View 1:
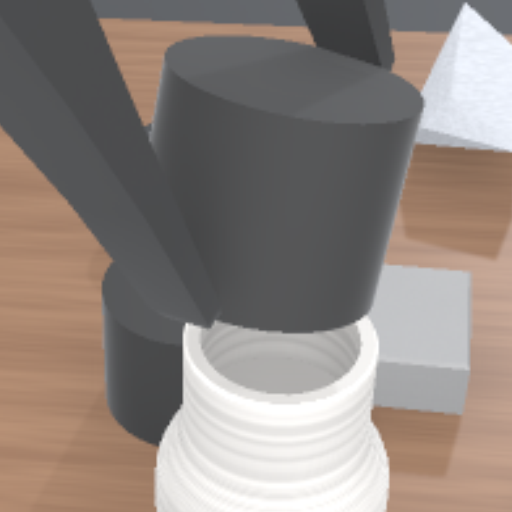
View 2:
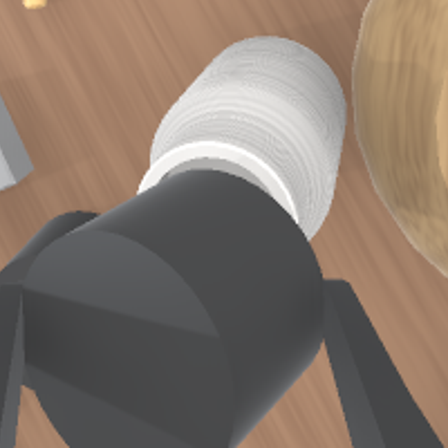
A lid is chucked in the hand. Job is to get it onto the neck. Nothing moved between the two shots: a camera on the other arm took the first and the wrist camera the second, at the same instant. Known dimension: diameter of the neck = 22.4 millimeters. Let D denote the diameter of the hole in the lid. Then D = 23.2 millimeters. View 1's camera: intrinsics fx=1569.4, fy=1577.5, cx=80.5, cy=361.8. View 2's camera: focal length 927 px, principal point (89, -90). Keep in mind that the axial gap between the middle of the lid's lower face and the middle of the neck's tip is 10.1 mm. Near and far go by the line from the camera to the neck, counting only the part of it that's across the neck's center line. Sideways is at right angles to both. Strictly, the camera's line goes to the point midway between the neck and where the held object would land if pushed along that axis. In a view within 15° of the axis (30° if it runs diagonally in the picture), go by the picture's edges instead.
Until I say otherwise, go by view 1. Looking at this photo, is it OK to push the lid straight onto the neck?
Not yet. Tilt the lid's tail end 8.6° left and 16.4° to the near side, pivoting on its leading end. Move the lid 4 mm right and 1 mm to the far side. Then guide it straight on.
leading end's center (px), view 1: (250, 276)
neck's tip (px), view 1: (280, 338)
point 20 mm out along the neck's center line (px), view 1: (289, 197)
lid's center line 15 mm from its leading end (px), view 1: (278, 148)
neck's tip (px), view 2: (213, 224)
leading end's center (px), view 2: (223, 277)
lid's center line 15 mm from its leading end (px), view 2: (158, 329)
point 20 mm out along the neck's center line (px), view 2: (181, 290)
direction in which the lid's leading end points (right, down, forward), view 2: [0.60, -0.06, 0.80]
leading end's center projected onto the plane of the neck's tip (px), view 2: (236, 245)
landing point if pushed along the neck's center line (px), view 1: (247, 345)
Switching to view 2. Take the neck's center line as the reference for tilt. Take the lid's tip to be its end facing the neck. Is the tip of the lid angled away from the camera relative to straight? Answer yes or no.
no
